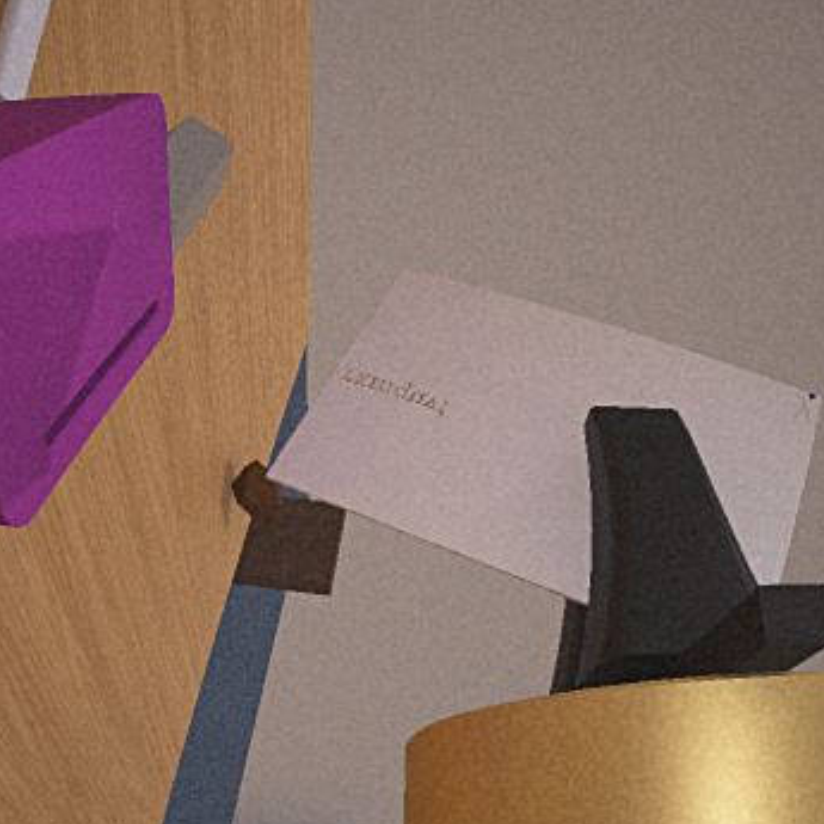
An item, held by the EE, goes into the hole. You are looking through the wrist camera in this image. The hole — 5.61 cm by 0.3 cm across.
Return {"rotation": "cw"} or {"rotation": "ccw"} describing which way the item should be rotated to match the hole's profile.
{"rotation": "cw"}
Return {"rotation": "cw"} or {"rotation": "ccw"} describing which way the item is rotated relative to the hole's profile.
{"rotation": "ccw"}
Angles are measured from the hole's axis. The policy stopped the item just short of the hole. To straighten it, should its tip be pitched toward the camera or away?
Its tip should be pitched toward the camera.
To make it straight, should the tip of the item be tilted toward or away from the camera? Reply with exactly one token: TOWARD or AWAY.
TOWARD
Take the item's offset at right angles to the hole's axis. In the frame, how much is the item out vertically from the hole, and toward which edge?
3.6 mm, toward the top edge
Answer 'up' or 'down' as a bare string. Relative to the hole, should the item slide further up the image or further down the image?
down
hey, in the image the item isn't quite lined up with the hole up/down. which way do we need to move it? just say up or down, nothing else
down
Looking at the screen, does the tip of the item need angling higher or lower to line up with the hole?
Lower
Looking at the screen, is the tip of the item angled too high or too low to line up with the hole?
Too high
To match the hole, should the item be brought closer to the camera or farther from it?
Closer
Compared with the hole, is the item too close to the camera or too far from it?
Too far
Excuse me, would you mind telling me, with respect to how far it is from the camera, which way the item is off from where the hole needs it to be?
Too far from the camera
